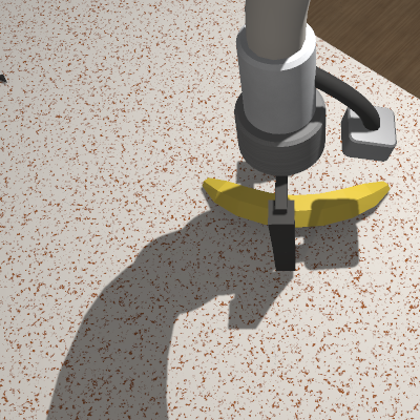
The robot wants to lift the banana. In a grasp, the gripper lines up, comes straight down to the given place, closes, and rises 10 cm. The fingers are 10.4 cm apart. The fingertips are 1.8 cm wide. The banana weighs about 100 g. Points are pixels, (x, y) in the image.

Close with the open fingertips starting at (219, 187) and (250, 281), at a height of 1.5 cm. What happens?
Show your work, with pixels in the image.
Way in: a finger hits the banana at (226, 181).
Answer: A finger hits the banana on the way in.
